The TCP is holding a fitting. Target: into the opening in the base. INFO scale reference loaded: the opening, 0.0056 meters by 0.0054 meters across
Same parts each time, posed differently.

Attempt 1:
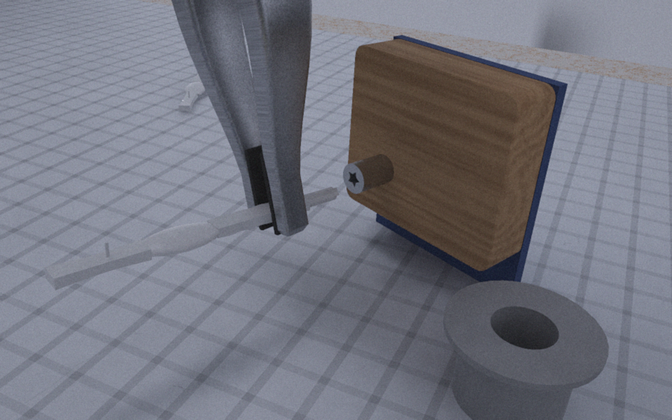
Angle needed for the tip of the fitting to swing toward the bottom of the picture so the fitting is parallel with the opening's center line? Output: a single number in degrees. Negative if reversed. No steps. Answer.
-2
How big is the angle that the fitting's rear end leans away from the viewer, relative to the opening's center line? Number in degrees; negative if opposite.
-1
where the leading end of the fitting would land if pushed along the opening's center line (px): (352, 186)
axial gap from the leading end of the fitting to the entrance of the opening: 8 mm

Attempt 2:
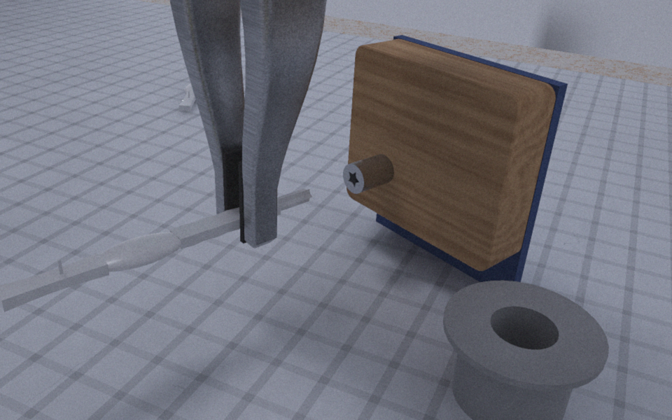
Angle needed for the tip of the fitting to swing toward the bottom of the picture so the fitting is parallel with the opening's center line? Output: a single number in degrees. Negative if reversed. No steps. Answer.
0
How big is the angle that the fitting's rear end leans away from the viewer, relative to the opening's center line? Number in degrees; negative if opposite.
0
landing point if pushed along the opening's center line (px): (353, 178)
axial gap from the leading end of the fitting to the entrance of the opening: 20 mm

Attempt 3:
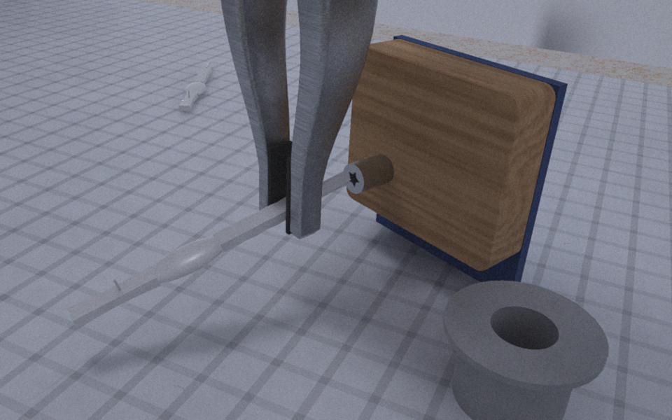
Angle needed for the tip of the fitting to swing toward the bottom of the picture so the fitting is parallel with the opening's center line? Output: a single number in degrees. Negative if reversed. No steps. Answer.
+8
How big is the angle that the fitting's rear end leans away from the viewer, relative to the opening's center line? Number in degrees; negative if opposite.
+18
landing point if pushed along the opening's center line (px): (361, 171)
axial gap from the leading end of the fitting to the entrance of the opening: 7 mm

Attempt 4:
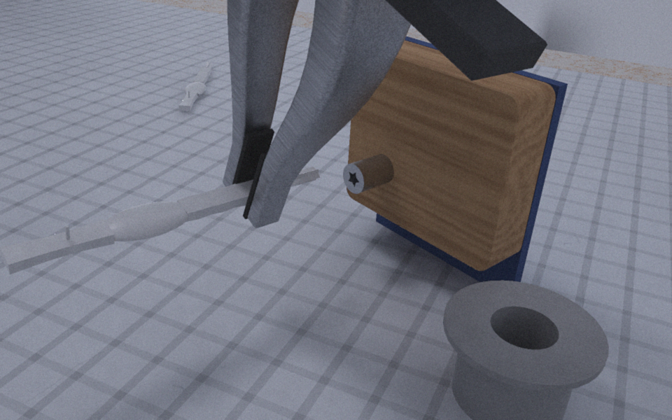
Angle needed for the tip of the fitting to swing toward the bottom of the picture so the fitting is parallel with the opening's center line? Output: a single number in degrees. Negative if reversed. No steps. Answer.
-2
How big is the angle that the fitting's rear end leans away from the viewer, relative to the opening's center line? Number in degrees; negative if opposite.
+1
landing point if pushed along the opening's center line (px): (352, 161)
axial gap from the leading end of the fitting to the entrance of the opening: 16 mm

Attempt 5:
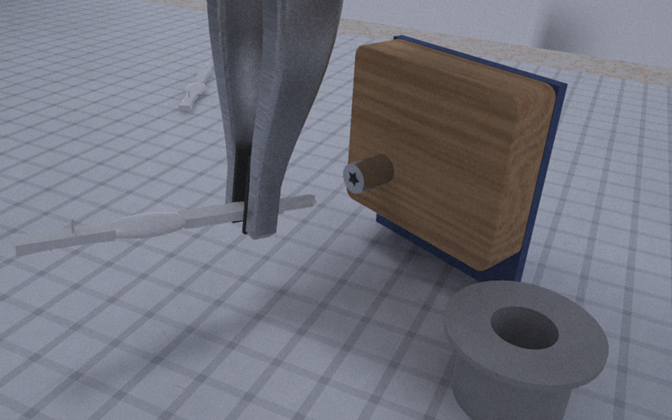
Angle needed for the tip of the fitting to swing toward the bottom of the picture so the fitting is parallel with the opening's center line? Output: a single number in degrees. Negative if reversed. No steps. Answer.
-9
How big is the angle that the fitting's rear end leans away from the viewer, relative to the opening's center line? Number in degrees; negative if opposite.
+2
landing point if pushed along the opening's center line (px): (338, 190)
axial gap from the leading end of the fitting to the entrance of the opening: 12 mm

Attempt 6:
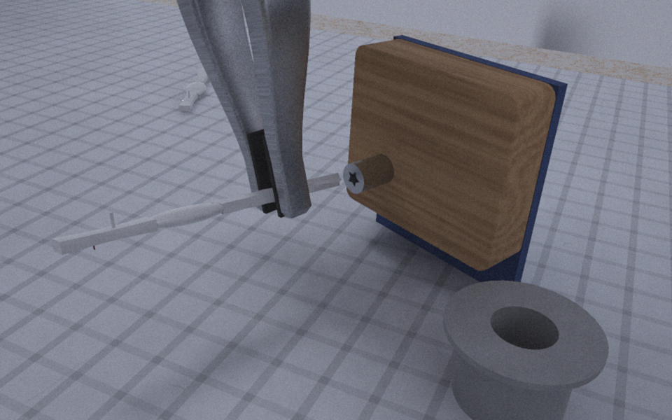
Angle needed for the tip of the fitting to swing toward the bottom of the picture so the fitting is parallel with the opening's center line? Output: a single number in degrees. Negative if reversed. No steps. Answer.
-4
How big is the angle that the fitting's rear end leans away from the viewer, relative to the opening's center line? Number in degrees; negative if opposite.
-2
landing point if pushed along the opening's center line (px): (347, 175)
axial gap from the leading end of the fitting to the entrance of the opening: 4 mm
